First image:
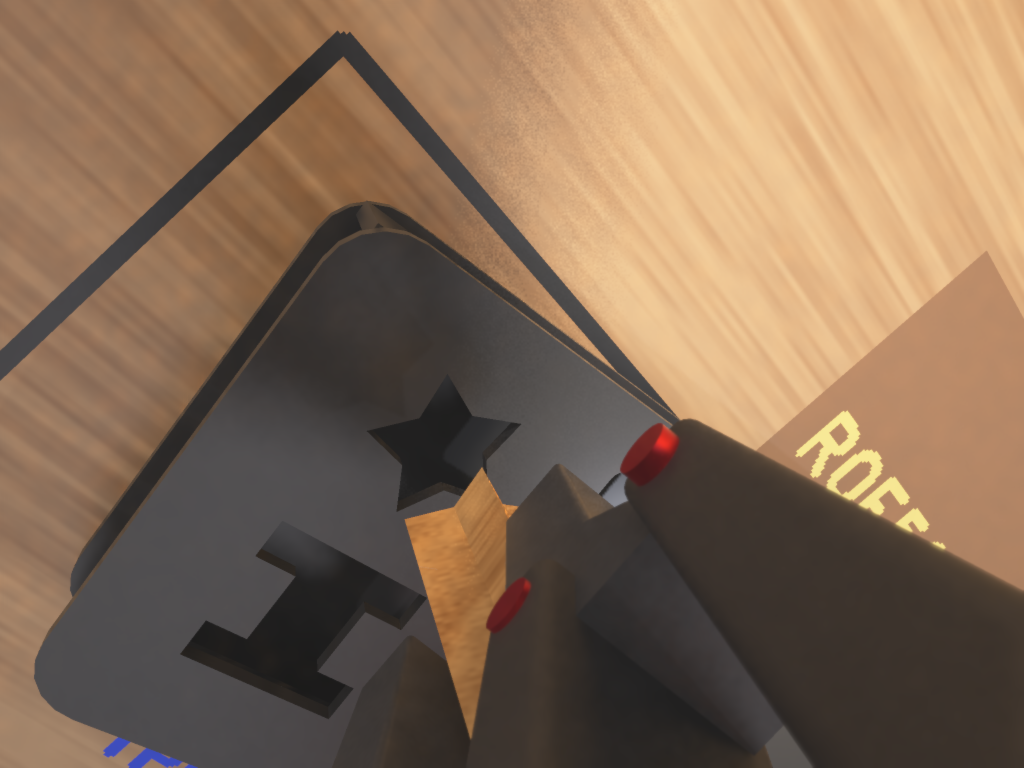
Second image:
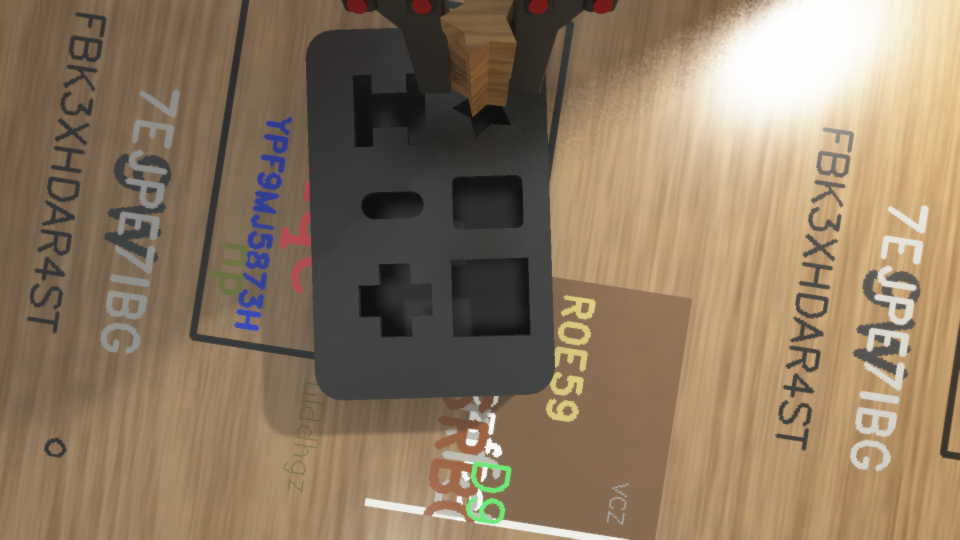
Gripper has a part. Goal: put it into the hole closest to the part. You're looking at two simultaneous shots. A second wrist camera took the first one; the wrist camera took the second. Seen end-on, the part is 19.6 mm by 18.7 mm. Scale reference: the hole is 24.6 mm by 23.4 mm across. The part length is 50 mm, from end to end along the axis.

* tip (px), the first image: (475, 535)
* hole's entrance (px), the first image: (445, 450)
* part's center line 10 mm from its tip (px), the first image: (494, 578)
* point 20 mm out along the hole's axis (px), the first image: (469, 512)
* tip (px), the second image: (481, 88)
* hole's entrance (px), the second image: (484, 107)
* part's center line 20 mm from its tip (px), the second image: (482, 65)
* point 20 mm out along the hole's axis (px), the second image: (485, 87)
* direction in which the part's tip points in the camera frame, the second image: [0.00, -0.04, 1.00]
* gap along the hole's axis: 23.0 mm
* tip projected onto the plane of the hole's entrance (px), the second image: (481, 110)
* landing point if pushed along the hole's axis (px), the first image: (447, 461)
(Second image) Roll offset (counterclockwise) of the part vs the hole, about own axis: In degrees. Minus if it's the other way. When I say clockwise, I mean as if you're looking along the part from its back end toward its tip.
-2
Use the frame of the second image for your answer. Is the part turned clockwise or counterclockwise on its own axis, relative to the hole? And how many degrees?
2° clockwise
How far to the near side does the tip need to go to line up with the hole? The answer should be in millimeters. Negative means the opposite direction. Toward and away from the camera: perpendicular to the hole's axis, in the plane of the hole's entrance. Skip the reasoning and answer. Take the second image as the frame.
-1.5
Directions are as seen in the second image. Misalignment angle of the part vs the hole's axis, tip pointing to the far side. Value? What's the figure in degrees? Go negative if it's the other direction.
+2
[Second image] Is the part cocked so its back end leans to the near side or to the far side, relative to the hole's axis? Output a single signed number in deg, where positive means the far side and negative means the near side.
-2
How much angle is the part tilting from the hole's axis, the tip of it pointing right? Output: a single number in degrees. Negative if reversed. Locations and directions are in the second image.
0
